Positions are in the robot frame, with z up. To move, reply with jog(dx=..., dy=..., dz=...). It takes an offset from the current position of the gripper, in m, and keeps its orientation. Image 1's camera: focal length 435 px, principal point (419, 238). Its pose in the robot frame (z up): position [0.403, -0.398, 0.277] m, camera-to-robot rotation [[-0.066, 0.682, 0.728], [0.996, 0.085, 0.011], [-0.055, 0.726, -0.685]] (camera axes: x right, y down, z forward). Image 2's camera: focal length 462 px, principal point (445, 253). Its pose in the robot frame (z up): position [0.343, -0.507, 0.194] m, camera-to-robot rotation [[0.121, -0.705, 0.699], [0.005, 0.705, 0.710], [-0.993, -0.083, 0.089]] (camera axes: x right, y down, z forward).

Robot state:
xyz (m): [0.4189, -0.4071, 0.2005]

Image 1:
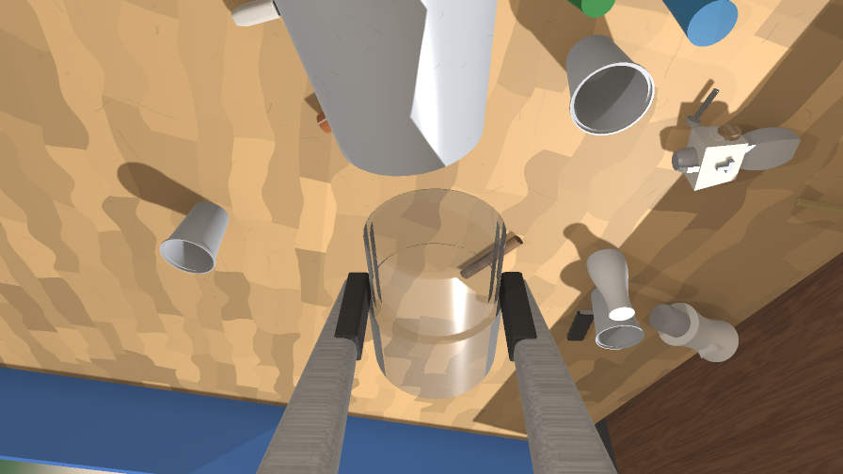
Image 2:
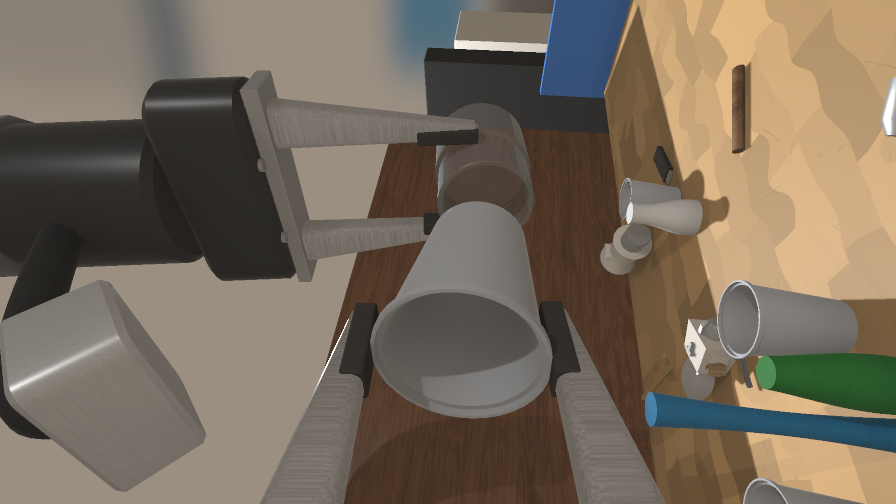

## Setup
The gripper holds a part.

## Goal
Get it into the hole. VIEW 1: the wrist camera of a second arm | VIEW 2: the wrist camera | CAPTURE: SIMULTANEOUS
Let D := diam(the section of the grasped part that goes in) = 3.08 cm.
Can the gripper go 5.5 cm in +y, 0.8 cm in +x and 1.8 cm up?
jog(dx=0.0080, dy=0.0550, dz=0.0180)

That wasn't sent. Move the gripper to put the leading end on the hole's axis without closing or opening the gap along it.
jog(dx=0.0000, dy=0.0049, dz=-0.0044)
